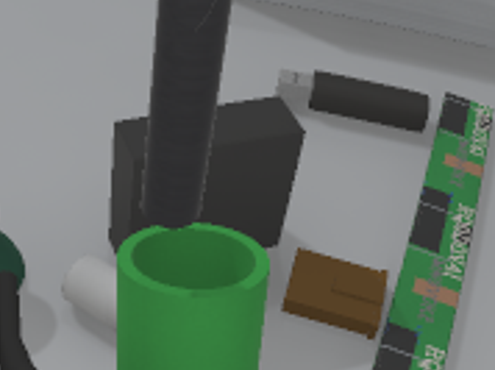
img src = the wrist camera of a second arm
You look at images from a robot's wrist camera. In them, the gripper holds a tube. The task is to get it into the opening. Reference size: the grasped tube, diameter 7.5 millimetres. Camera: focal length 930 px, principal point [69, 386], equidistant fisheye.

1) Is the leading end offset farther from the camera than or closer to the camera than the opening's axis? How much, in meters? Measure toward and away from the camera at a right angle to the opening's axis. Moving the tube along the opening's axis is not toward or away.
0.0047 m closer

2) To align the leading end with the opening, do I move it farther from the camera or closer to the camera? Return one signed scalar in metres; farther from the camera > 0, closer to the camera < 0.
+0.0047

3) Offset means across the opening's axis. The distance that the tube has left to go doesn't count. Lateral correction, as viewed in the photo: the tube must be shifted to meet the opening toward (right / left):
Right

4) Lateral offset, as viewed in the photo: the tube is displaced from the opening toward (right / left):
Left

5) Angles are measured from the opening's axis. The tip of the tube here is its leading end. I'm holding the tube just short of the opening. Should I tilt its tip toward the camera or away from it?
Toward the camera.

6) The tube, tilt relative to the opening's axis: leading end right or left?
left
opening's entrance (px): [193, 257]
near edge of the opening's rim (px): [192, 289]
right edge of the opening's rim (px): [256, 260]
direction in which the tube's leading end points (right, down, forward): [0.00, 0.55, 0.83]
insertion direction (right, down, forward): [0.02, 0.80, 0.60]
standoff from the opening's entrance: 0.0096 m
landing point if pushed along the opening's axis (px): [168, 273]
